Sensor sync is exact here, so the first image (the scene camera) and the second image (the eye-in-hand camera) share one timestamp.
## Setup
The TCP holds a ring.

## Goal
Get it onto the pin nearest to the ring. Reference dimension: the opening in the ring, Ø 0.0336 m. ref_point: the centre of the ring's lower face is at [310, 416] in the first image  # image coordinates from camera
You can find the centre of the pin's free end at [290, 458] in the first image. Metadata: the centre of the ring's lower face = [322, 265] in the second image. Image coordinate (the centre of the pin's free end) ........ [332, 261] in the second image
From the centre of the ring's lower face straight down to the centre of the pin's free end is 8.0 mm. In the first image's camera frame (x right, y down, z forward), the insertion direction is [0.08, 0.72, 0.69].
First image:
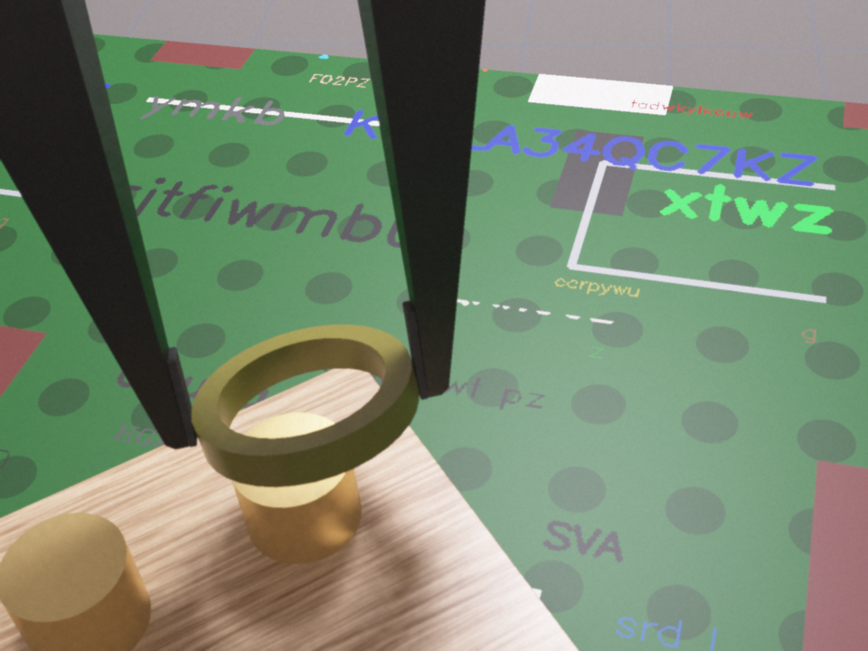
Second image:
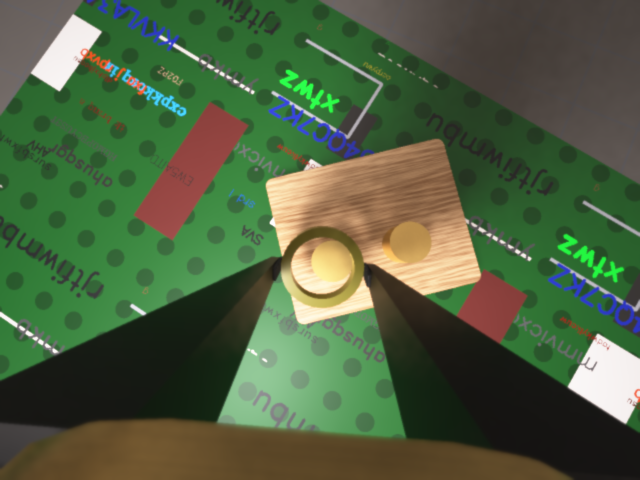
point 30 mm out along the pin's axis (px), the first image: [263, 353]
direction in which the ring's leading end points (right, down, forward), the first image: [0.19, 0.84, 0.50]
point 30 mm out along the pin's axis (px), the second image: [334, 261]
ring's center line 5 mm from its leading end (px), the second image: [322, 267]
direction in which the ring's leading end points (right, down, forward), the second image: [-0.04, -0.19, 0.98]
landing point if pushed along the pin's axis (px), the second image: [322, 264]
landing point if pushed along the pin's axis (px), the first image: [316, 443]
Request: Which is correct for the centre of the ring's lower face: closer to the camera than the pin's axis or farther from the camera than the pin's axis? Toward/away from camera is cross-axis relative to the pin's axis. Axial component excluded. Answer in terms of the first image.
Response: farther
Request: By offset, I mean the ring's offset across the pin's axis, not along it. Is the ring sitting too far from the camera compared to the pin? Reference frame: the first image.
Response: Yes
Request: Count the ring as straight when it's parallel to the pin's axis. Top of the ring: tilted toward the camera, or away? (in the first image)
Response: Away
